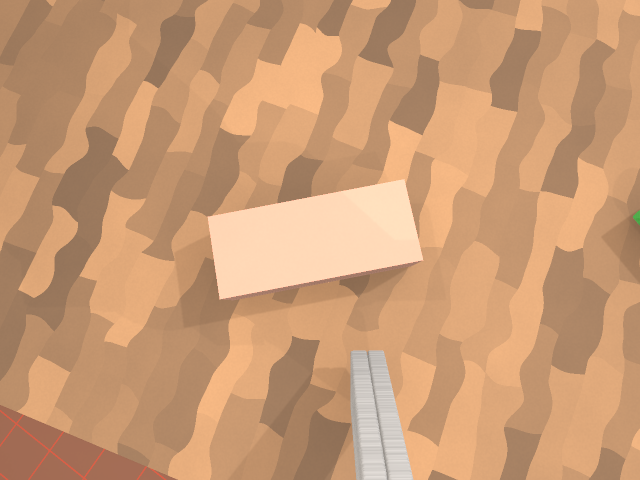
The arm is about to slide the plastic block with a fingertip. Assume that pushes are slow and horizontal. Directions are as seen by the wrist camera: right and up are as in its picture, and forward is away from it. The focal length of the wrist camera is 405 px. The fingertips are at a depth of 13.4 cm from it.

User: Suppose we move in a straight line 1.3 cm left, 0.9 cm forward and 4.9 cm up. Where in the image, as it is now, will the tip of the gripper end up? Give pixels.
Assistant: (327, 231)

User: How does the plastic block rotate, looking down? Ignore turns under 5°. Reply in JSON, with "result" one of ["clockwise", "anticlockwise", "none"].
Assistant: {"result": "anticlockwise"}
